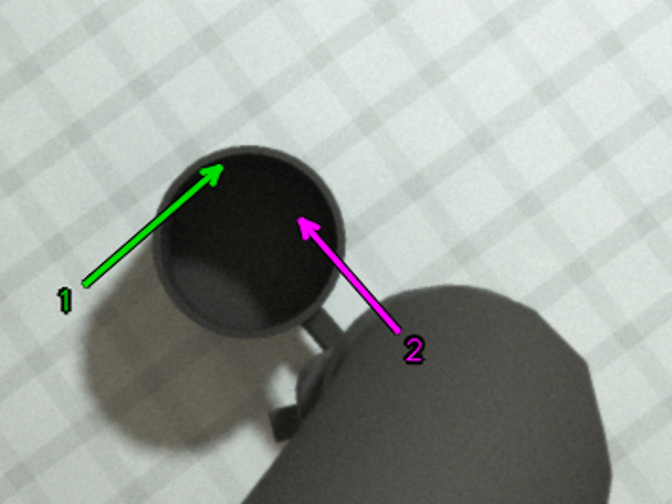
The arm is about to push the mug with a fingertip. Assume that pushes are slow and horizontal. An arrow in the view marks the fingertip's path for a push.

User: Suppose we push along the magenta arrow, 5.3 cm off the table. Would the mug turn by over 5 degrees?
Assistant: Yes.
